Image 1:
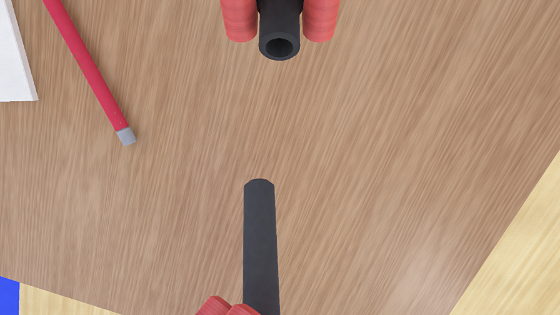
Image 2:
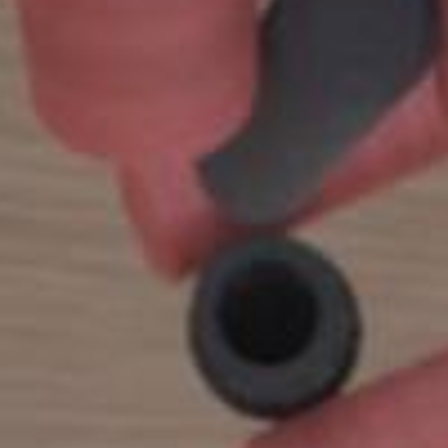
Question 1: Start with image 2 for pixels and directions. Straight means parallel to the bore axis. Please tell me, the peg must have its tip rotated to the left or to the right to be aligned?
To the right.
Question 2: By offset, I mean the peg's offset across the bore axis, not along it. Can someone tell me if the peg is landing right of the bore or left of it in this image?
It's landing right of it.
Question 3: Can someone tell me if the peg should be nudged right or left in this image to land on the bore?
It should be nudged left.
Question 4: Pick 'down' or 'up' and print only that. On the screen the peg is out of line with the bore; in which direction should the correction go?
down
